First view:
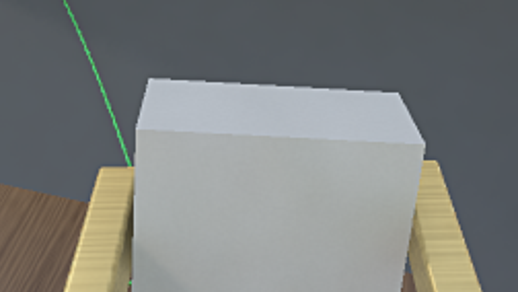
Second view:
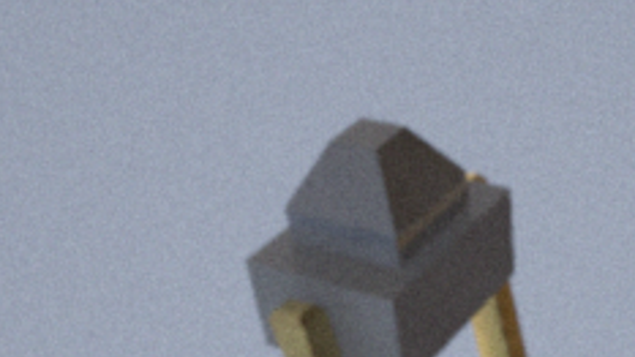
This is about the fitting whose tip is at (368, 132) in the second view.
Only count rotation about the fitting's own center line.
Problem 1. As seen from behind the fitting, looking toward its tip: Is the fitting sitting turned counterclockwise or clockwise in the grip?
Clockwise

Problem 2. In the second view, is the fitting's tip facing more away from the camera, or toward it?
Toward
